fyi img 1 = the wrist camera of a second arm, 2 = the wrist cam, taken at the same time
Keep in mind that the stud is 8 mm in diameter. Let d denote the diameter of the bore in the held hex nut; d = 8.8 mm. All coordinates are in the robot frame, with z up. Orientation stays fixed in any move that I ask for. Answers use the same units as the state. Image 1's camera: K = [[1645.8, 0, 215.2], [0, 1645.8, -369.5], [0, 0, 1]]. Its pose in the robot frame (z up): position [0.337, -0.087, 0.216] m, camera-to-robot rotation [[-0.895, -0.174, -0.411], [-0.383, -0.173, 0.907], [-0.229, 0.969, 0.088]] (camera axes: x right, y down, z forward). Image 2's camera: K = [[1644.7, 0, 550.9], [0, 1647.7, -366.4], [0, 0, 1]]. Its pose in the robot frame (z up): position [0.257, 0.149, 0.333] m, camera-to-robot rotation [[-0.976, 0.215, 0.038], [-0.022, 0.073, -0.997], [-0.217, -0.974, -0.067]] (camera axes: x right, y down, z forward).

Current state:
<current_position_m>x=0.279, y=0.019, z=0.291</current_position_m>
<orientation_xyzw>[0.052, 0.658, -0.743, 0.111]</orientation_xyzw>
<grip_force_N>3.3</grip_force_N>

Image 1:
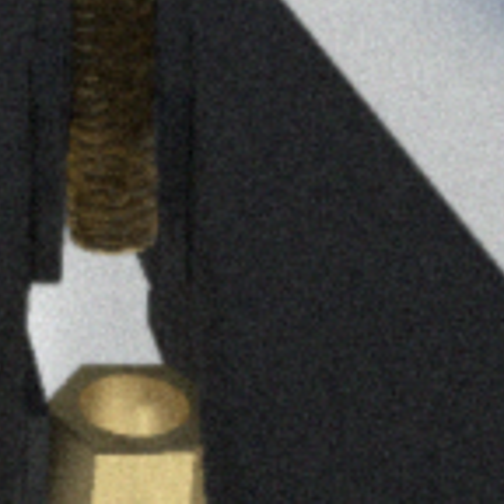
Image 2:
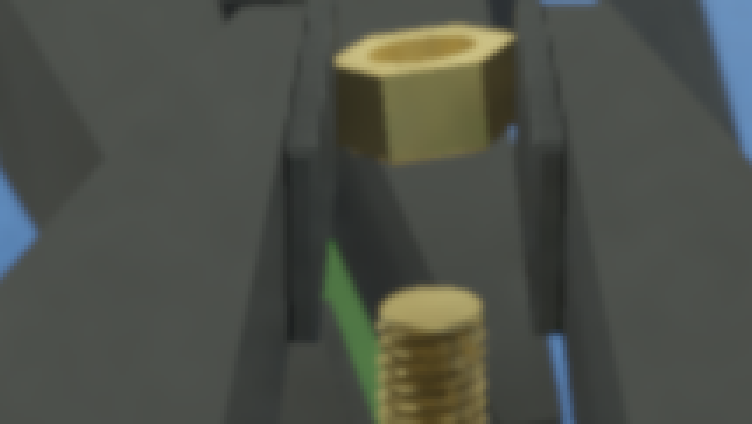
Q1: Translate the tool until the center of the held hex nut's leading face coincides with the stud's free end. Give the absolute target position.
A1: x=0.280, y=0.027, z=0.281
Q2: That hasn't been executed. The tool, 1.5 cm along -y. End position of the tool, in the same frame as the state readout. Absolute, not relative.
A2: x=0.279, y=0.004, z=0.291
